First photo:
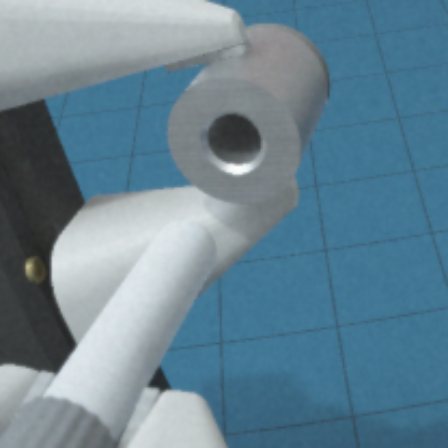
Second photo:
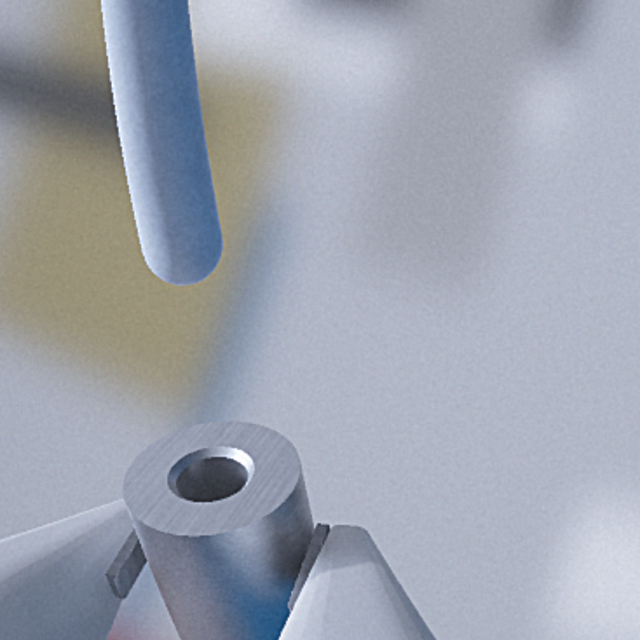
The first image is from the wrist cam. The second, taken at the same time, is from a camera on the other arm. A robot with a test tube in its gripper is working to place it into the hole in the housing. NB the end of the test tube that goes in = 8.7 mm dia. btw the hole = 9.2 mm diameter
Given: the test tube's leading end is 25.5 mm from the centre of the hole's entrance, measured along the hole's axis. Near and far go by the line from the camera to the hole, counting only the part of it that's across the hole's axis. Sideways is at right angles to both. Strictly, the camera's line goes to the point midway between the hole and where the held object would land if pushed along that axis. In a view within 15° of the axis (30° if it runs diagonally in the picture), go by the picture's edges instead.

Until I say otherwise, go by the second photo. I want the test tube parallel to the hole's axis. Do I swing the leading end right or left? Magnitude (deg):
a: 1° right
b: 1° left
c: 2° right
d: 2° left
d

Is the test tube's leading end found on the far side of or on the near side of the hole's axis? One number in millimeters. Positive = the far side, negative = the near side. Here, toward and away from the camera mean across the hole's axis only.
-1.6

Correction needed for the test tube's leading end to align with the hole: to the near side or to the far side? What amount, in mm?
Far side, 1.6 mm

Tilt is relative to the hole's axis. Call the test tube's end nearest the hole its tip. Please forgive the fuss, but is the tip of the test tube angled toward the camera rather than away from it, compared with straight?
Yes

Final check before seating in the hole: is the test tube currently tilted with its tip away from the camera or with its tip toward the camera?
It is tilted with its tip 3° toward the camera.

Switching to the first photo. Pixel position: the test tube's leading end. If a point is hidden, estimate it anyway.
x=194, y=237

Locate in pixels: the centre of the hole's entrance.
x=233, y=142

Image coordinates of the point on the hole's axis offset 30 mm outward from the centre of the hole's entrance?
x=177, y=234

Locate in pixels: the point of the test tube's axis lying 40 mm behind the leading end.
x=88, y=404

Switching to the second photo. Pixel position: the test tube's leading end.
x=190, y=281

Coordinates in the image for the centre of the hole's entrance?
x=210, y=473

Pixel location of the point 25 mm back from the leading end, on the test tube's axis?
x=149, y=40

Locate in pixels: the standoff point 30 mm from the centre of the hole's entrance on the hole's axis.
x=158, y=240

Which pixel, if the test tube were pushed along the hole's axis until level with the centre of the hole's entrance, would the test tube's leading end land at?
x=233, y=476

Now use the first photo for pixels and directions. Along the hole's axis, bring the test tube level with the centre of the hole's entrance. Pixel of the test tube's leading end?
x=238, y=159
